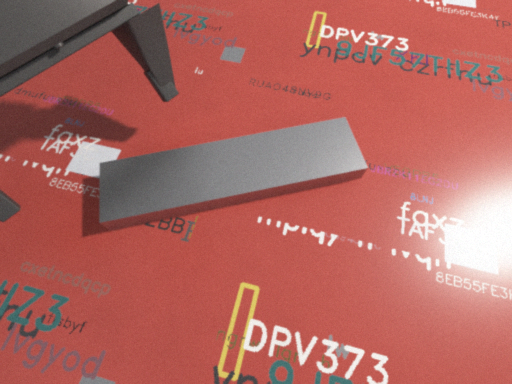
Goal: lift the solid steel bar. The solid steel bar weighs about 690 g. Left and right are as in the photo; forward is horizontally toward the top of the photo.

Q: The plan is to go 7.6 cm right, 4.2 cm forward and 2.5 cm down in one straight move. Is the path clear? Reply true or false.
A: false
